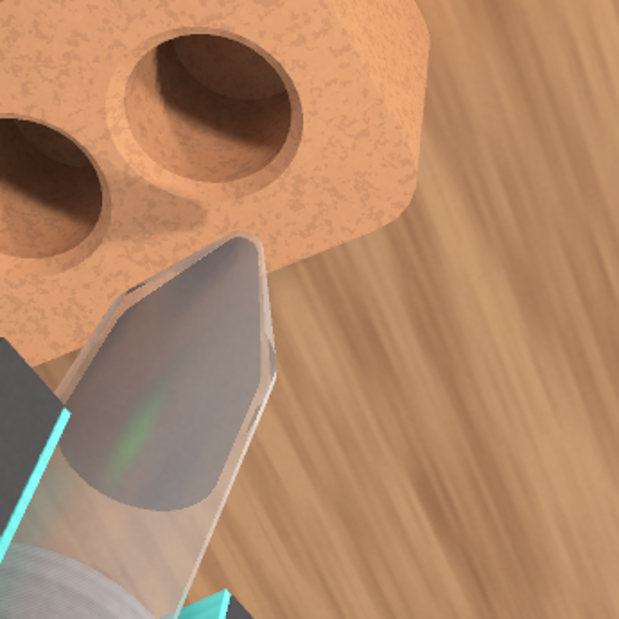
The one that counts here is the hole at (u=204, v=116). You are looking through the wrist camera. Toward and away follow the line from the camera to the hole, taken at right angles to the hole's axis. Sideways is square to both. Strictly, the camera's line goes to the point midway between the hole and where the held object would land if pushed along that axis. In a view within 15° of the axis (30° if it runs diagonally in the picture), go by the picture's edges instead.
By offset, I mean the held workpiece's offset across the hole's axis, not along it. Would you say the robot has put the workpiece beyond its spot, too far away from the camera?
Yes
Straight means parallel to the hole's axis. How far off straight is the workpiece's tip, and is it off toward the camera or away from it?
7.7°, toward the camera
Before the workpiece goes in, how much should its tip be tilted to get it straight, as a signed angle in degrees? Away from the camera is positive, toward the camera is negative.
+7.7°
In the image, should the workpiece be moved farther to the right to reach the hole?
No
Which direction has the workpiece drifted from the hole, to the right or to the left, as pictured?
It has drifted to the right.
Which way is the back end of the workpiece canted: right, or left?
It's canted left.
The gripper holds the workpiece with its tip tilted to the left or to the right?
The tip is tilted to the right.
